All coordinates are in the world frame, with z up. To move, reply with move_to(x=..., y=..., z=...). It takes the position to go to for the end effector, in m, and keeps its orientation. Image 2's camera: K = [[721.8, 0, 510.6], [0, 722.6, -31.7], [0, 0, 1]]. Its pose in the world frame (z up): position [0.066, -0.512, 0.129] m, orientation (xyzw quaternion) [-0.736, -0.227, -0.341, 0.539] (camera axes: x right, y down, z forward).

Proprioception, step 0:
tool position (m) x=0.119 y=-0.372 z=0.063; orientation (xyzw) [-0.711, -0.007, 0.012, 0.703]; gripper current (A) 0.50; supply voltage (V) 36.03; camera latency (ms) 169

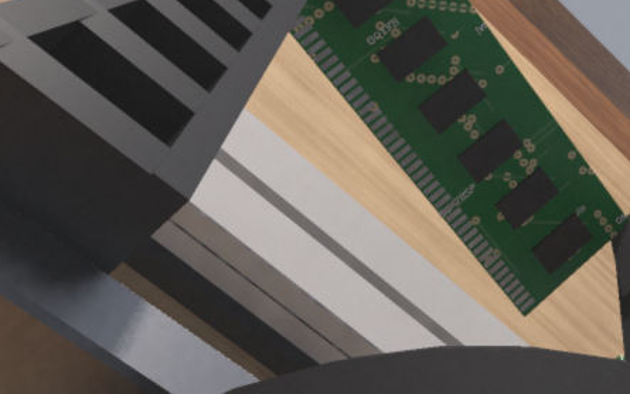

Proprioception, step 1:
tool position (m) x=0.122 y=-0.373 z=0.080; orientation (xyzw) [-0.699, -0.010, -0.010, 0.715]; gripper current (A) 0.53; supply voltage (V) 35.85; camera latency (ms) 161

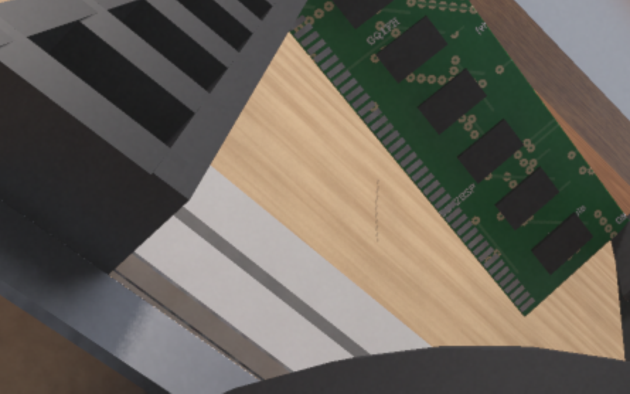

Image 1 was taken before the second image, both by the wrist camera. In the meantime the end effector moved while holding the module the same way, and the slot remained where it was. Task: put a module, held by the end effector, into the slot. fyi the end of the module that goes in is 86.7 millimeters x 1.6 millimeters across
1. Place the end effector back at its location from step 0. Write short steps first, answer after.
Now at x=0.122 y=-0.373 z=0.080
Move by x=-0.003 y=0.001 z=-0.017
x: 0.122 - 0.003 = 0.119
y: -0.373 + 0.001 = -0.372
z: 0.080 - 0.017 = 0.063
Answer: move_to(x=0.119, y=-0.372, z=0.063)

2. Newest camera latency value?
161 ms

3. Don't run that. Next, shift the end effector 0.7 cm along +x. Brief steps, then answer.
Now at x=0.122 y=-0.373 z=0.080
Move by x=0.007 y=0.000 z=0.000
x: 0.122 + 0.007 = 0.129
y: -0.373 + 0.000 = -0.373
z: 0.080 + 0.000 = 0.080
Answer: move_to(x=0.129, y=-0.373, z=0.080)
